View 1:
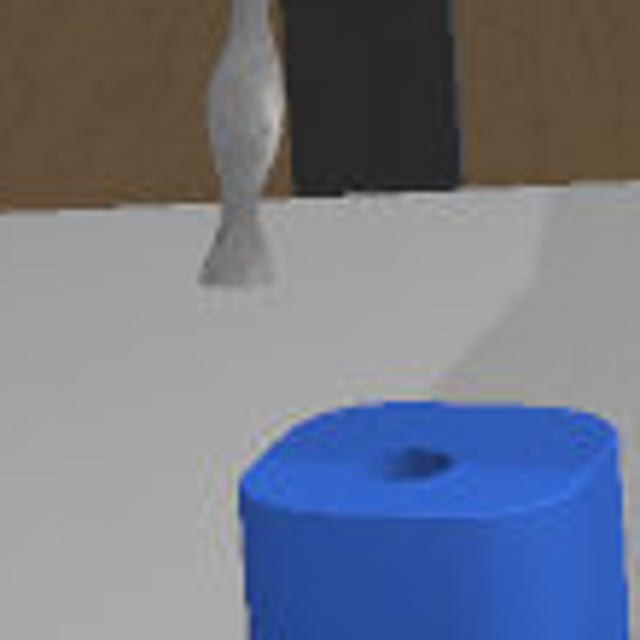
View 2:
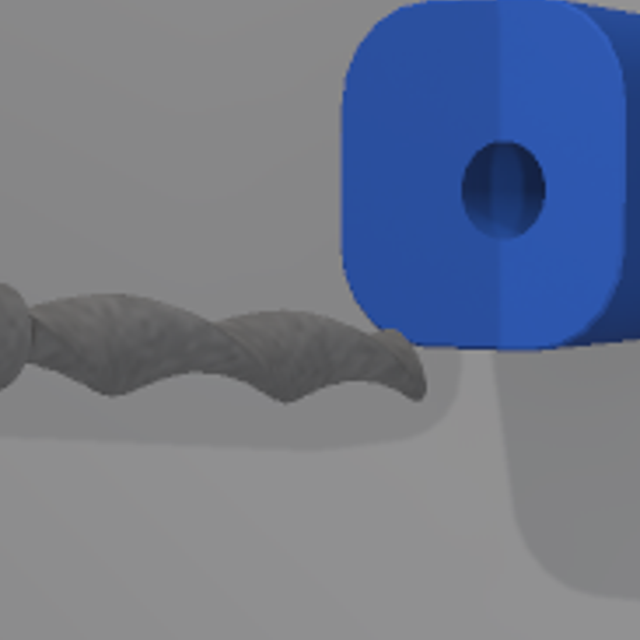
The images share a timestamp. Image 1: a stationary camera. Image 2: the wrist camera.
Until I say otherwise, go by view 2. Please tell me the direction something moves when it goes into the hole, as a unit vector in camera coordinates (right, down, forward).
[0.45, 0.01, 0.89]

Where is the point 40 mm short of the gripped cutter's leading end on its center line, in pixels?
[39, 340]

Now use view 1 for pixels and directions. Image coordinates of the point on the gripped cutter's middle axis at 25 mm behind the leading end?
[249, 19]

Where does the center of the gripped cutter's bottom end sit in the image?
[236, 282]

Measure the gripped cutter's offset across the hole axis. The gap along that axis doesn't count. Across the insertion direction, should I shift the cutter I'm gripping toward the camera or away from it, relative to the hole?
I should shift it toward the camera.

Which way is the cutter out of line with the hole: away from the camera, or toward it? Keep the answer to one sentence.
It is out of line away from the camera.

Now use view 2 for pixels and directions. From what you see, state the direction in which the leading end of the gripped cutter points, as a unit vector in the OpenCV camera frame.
[0.50, 0.12, 0.86]

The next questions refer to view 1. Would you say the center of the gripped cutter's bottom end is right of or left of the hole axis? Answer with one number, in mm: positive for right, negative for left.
-14

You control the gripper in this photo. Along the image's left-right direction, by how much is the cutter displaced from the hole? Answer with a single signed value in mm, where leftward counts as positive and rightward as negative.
+14 mm

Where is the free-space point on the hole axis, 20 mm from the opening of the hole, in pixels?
[390, 257]

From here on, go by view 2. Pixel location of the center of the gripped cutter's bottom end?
[403, 364]

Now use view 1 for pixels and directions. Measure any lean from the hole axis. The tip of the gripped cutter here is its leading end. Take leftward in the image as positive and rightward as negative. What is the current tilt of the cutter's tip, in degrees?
6.6°

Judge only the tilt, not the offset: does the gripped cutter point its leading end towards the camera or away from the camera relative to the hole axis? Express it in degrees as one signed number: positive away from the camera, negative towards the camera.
-0.9

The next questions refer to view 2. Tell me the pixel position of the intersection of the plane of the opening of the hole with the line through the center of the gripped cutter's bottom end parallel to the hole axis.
[514, 352]

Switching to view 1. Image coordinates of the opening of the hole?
[403, 465]

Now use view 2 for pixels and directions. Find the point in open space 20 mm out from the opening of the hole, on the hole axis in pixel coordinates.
[375, 187]

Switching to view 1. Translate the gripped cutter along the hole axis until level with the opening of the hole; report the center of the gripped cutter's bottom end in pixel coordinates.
[248, 463]

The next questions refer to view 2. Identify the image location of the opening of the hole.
[503, 190]

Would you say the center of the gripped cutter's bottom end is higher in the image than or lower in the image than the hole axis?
lower

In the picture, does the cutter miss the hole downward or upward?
It misses downward in the picture.
